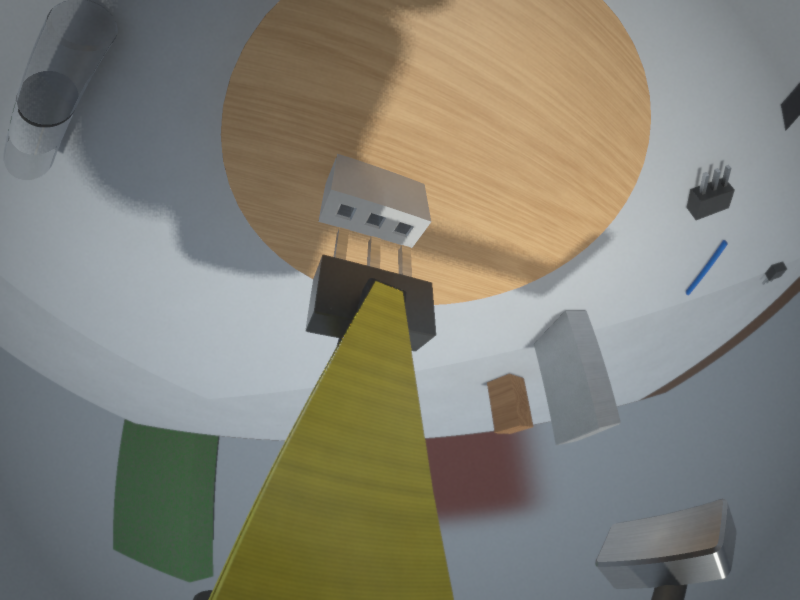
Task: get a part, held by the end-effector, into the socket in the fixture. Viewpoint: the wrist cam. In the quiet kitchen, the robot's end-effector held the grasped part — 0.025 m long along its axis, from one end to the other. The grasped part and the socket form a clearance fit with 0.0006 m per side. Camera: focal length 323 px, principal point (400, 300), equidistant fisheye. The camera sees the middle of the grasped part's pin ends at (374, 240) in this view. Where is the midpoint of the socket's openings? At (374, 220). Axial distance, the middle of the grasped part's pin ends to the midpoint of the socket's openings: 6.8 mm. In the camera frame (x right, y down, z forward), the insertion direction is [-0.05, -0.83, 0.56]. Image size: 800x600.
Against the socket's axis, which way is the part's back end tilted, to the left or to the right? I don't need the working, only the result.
Left
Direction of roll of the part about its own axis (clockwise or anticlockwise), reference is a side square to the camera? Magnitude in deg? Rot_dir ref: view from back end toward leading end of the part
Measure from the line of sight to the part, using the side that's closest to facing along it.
Clockwise, 19°
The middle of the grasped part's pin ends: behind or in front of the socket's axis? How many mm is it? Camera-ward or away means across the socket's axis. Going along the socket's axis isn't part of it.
Behind, 0.2 mm
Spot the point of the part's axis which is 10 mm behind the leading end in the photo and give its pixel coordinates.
(373, 273)
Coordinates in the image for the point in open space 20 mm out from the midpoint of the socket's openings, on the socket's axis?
(375, 283)
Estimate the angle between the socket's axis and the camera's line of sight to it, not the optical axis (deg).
42°
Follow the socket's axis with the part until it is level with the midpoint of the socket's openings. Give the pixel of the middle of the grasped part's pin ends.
(374, 221)
